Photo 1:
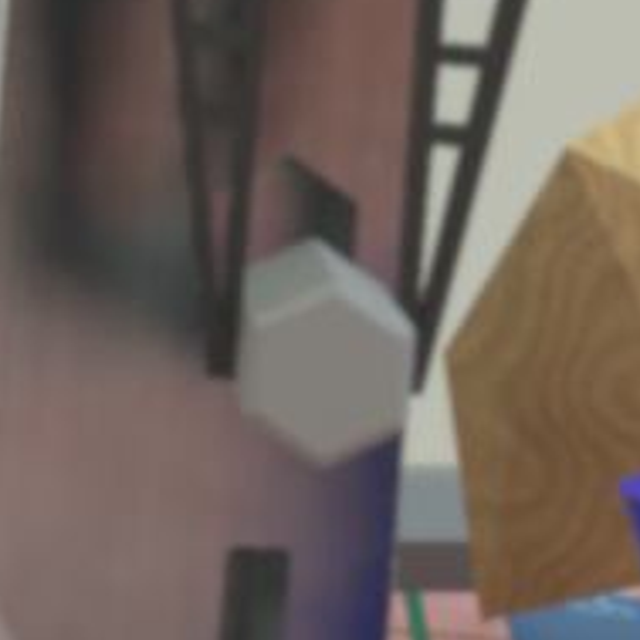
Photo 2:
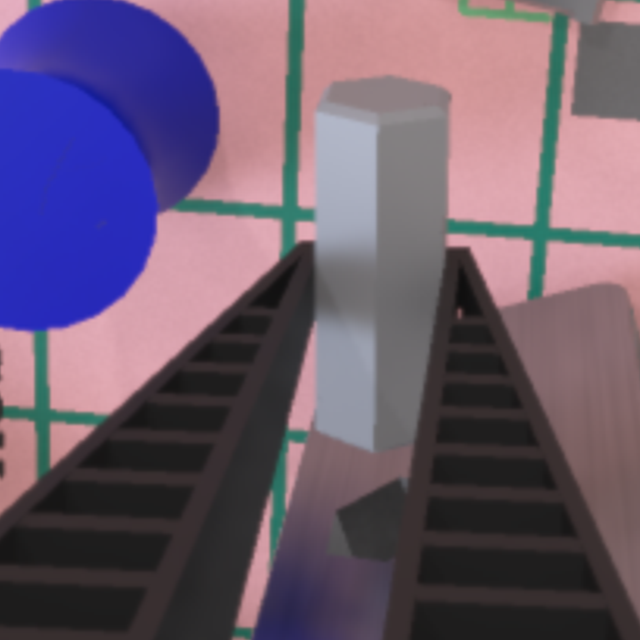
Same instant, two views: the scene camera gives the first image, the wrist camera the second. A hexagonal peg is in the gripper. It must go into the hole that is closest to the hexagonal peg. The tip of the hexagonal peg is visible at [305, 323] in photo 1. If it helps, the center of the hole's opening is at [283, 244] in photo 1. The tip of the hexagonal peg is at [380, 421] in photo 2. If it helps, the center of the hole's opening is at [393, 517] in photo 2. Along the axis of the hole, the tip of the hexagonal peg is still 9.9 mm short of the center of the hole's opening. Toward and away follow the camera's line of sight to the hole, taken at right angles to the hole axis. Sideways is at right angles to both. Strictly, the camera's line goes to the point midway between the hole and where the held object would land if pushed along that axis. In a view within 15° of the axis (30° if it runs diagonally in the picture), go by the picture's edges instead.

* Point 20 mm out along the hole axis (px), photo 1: [352, 268]
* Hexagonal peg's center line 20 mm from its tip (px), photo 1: [315, 345]
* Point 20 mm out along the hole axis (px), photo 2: [344, 381]
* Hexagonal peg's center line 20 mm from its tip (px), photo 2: [382, 281]
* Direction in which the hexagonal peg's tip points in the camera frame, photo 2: [-0.03, 0.95, 0.31]
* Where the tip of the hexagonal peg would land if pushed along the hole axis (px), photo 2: [403, 485]
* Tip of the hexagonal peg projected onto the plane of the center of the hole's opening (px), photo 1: [271, 310]
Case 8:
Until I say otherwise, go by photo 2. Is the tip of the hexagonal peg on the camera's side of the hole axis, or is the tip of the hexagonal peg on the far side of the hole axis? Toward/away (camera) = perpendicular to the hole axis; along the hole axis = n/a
Far side
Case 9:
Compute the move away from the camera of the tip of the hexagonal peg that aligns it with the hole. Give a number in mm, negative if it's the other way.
-6.6
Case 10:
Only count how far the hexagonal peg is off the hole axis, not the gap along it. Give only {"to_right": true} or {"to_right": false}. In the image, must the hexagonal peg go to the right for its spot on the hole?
{"to_right": false}
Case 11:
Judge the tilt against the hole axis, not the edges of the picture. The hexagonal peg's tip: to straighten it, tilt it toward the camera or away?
Toward, by 5°.
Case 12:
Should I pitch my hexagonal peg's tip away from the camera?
No.
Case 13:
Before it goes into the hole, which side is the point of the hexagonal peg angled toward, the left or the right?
It's angled toward the left.
